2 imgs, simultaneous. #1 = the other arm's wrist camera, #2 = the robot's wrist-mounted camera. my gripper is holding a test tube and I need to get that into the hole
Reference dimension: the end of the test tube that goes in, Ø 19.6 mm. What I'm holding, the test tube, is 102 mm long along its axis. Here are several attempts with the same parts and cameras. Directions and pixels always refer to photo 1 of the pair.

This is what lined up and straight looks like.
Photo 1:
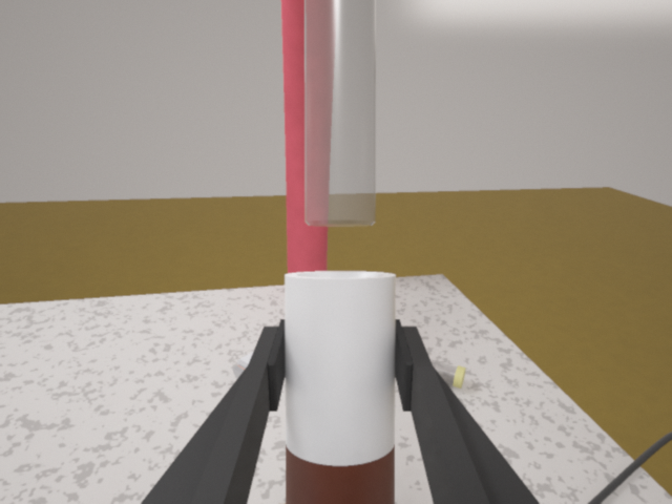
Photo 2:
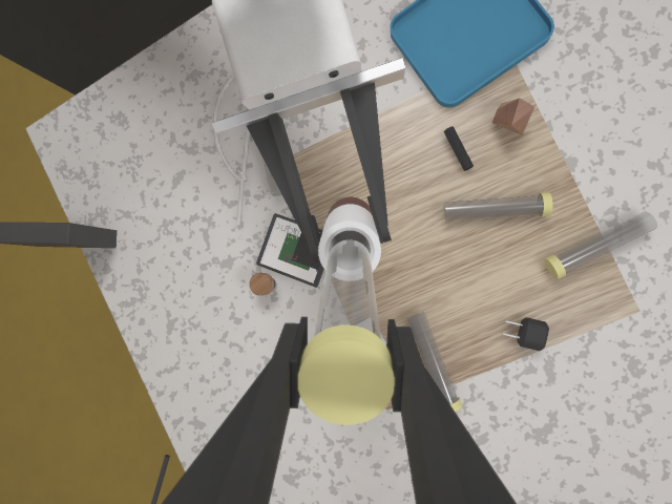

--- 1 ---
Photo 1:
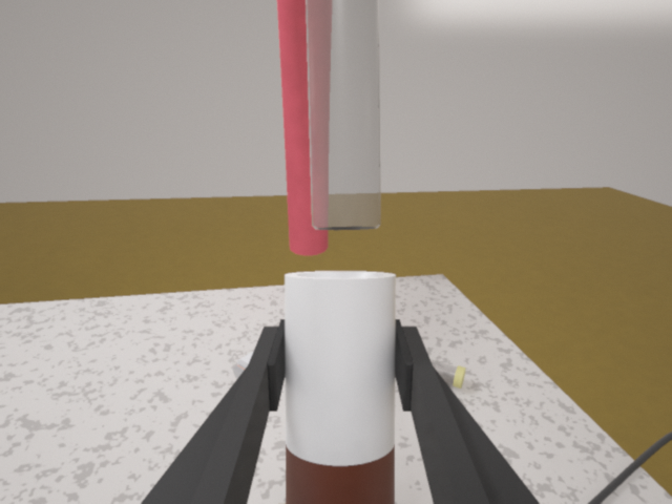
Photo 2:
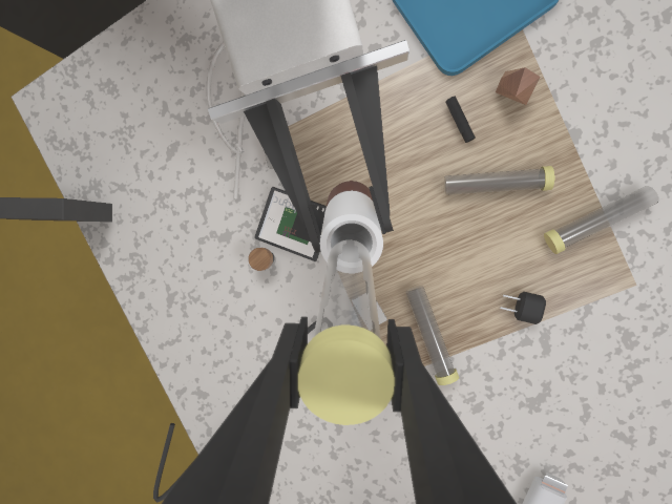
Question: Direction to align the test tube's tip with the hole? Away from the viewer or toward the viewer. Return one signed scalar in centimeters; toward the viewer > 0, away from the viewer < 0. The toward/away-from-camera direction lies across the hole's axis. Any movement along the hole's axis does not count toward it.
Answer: 0.23
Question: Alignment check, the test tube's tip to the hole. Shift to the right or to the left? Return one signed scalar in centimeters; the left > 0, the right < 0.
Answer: 0.17
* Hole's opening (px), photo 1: (340, 274)
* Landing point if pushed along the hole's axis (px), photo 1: (346, 274)

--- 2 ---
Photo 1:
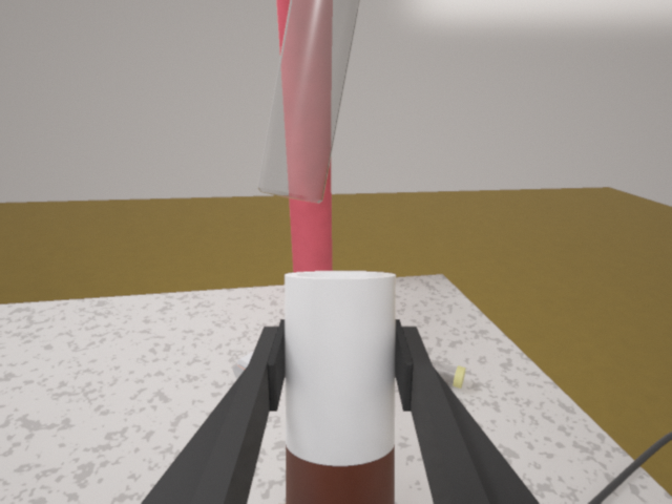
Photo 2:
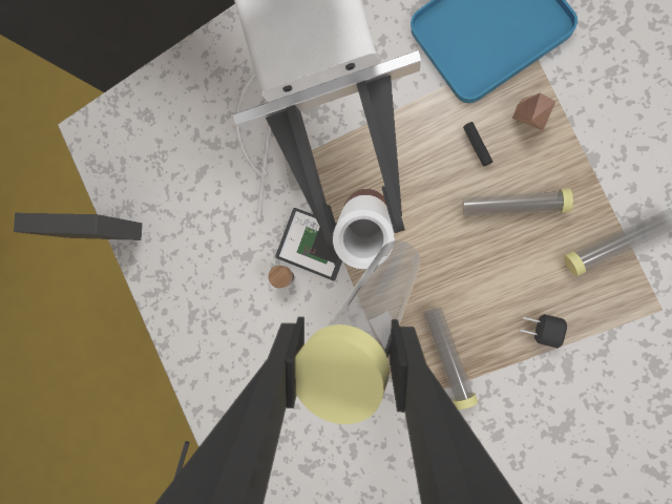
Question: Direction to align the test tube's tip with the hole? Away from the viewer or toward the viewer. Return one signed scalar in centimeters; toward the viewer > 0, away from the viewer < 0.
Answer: 0.94
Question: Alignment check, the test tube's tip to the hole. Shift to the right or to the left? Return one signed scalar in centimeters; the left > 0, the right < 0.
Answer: -1.45
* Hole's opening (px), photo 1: (340, 274)
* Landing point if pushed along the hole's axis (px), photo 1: (290, 272)

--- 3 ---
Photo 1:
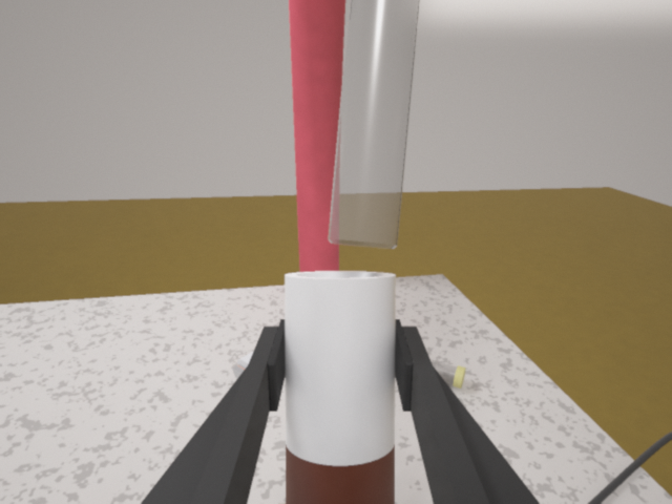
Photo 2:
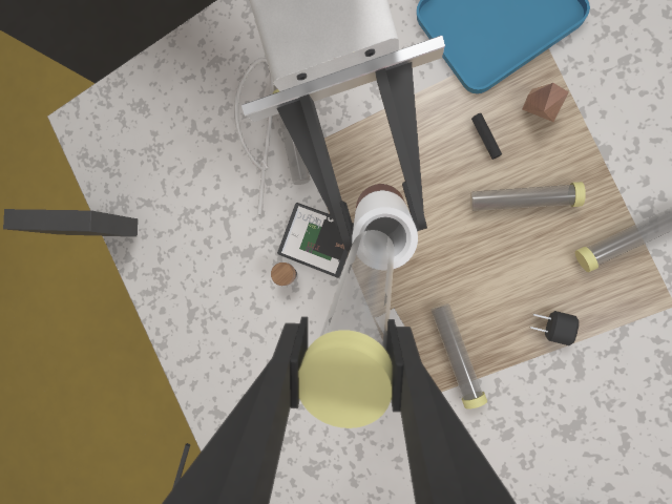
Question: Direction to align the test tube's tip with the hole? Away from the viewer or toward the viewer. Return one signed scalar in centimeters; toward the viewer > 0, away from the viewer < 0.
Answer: 0.12
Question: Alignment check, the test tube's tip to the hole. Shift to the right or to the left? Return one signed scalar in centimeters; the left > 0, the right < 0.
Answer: 0.62
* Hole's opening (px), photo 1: (340, 274)
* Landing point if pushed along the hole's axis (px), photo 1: (362, 274)

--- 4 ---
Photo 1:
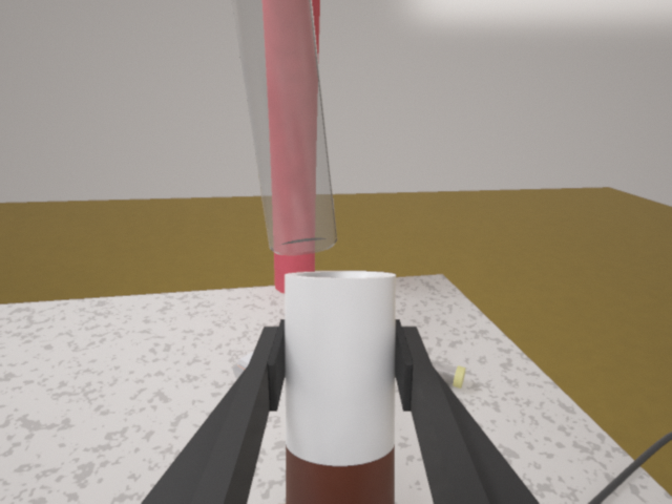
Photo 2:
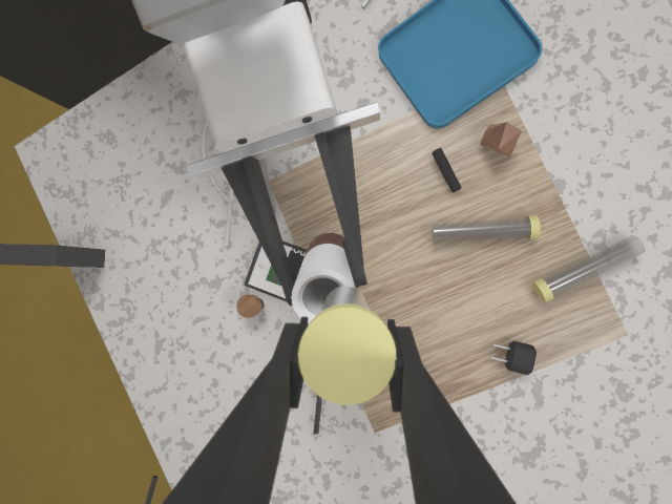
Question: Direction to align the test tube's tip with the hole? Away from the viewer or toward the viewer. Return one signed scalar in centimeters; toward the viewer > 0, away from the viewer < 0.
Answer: 0.42
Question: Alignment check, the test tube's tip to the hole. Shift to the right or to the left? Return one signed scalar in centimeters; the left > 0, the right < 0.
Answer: -1.02
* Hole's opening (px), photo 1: (340, 274)
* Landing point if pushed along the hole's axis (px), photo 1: (304, 273)
